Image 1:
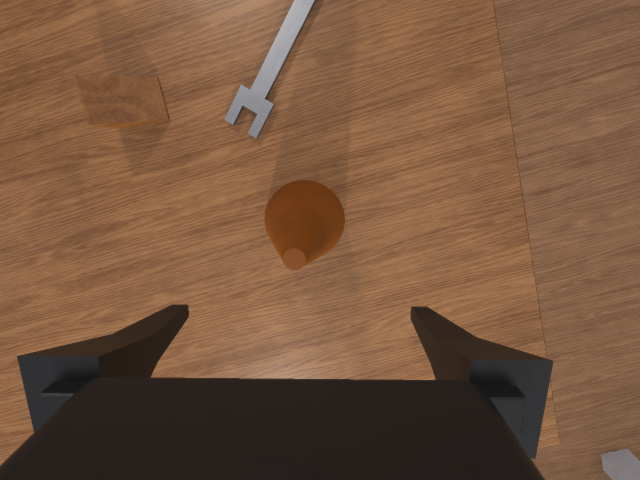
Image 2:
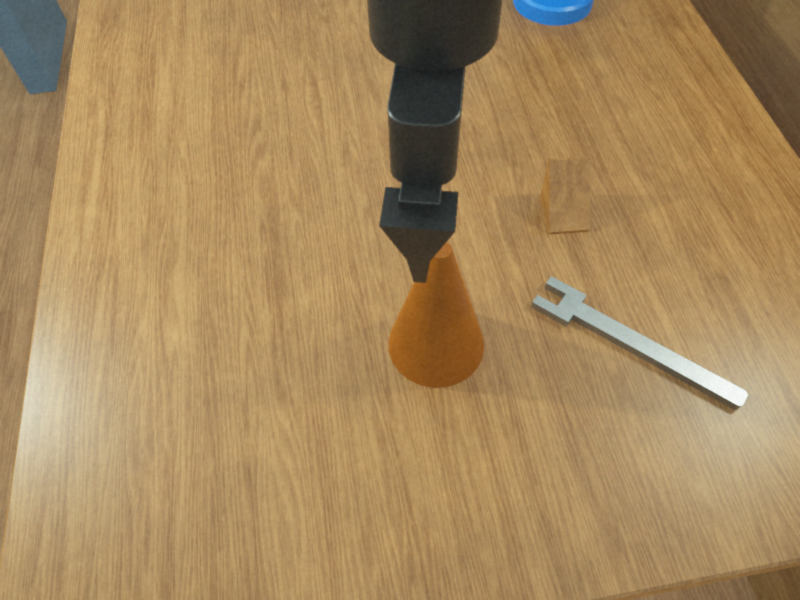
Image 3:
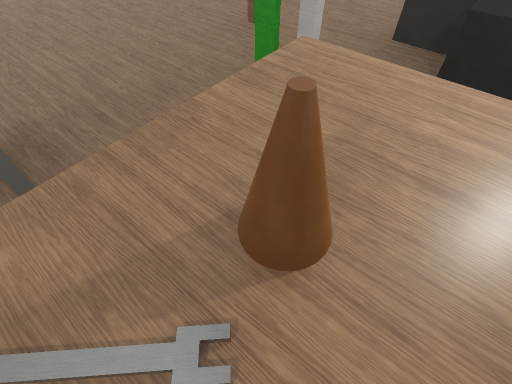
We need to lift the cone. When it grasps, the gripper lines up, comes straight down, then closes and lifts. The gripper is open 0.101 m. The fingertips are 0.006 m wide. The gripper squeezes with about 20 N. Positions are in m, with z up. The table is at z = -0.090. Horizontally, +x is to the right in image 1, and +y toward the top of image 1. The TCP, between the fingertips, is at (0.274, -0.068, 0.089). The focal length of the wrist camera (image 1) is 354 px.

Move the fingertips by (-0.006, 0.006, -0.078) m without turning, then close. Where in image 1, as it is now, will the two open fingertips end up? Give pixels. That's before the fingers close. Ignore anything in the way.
(221, 250) and (373, 251)

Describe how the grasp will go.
It's held firmly, and lifts cleanly.
